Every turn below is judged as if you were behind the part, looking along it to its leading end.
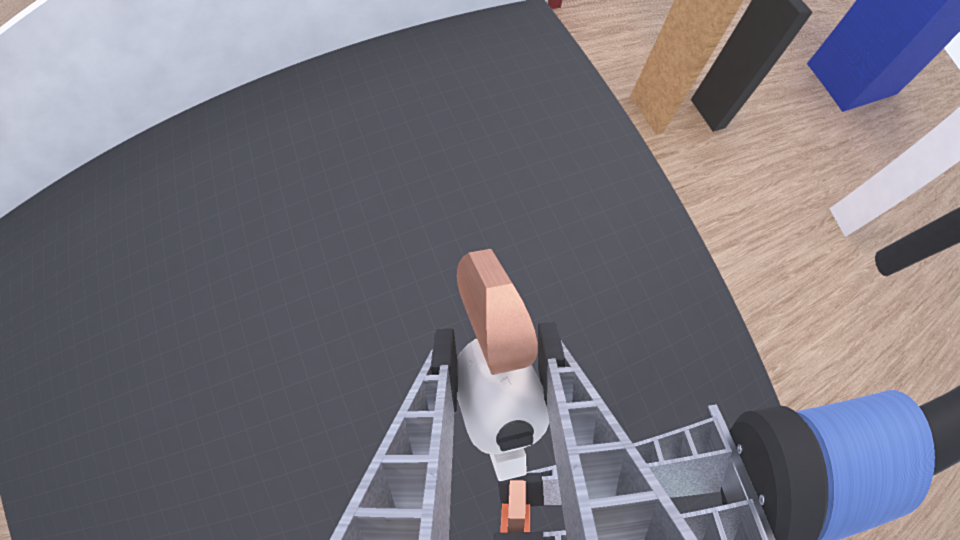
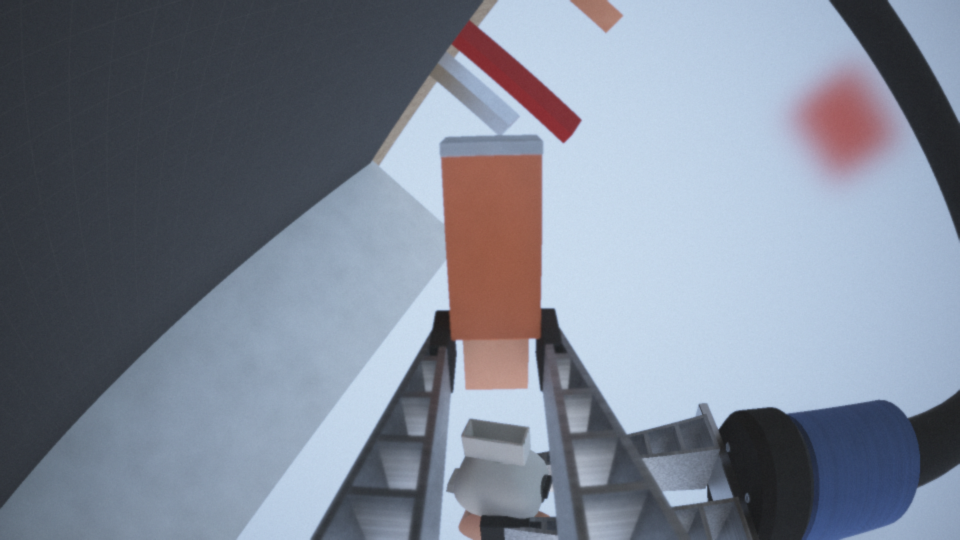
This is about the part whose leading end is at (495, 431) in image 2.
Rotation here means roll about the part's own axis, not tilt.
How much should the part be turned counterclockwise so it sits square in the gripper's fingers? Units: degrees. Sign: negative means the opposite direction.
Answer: -13
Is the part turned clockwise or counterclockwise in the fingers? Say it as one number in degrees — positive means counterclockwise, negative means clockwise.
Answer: 13
